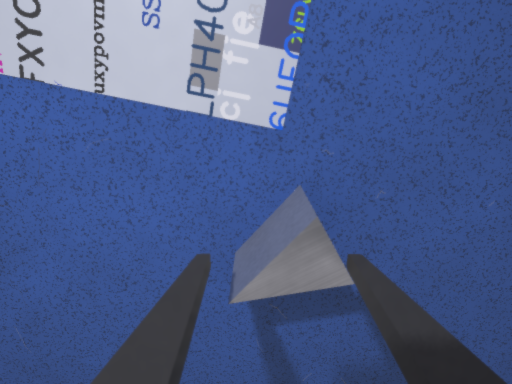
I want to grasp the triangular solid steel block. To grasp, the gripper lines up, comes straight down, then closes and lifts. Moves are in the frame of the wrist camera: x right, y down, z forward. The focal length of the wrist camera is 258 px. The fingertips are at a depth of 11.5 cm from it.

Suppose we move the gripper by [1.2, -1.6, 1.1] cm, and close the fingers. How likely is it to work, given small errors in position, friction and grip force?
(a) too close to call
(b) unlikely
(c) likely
a
